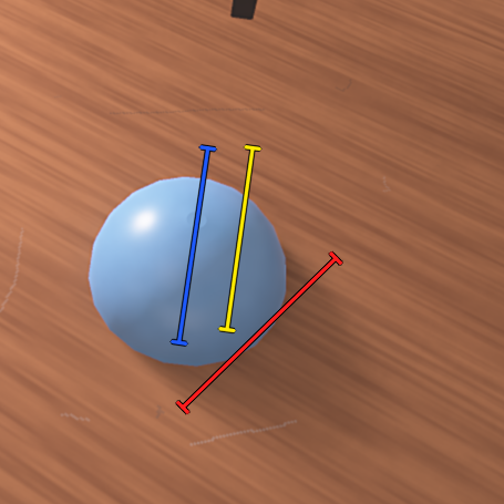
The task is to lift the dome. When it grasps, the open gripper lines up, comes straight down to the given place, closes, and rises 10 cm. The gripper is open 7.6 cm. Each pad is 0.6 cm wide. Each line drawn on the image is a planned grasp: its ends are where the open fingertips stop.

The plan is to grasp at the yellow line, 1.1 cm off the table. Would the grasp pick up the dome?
No.
